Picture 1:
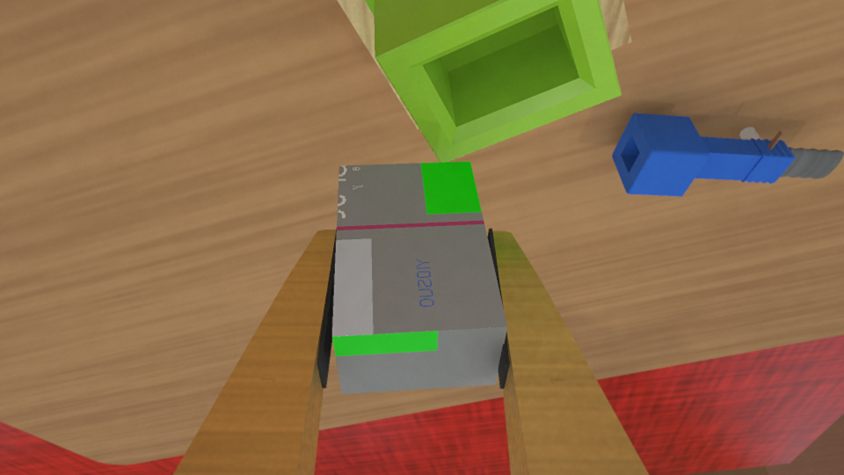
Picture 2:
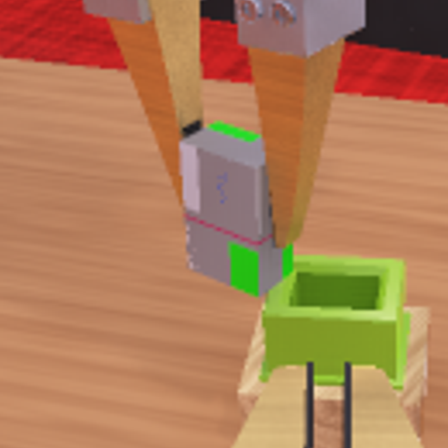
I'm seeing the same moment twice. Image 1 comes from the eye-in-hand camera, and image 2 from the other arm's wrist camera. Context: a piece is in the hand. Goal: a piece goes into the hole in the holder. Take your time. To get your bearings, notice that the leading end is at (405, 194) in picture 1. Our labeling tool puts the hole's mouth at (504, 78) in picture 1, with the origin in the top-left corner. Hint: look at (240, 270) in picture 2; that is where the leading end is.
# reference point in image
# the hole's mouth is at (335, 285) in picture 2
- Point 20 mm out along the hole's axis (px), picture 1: (524, 158)
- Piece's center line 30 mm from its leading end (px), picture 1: (417, 329)
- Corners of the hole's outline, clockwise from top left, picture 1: (423, 72), (560, 11), (582, 84), (457, 134)
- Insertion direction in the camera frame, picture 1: [-0.06, -0.77, 0.63]
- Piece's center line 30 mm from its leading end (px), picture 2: (237, 165)
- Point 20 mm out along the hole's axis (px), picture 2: (332, 223)
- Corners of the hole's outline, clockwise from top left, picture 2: (296, 266), (381, 270), (376, 305), (287, 300)
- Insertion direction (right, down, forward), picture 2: [0.03, 0.73, 0.68]
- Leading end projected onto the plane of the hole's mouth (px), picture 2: (243, 300)
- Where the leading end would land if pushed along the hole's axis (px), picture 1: (403, 158)
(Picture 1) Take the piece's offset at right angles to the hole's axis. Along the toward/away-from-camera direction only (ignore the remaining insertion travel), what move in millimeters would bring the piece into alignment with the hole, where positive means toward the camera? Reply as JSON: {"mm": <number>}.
{"mm": 14.5}
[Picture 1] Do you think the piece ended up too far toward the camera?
No
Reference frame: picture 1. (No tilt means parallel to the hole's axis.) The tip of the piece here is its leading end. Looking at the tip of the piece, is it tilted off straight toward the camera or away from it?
Away
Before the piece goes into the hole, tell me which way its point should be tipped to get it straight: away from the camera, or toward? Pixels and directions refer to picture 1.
Toward
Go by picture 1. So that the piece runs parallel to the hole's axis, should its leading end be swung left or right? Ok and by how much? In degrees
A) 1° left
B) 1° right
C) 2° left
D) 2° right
D
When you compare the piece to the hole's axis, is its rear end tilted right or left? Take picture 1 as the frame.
Right
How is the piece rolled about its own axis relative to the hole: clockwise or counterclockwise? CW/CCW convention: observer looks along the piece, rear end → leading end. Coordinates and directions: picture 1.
Clockwise
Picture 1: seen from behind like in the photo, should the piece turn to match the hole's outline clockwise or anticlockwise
anticlockwise
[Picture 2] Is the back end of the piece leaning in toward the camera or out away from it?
away
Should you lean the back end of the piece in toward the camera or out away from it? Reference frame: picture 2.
toward
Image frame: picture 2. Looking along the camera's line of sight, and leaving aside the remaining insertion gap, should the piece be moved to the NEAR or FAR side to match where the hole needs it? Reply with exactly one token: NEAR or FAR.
FAR
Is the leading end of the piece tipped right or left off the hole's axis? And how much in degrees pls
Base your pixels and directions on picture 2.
Left, 4°
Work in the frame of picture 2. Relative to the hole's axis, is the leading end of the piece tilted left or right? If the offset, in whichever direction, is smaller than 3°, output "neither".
Left
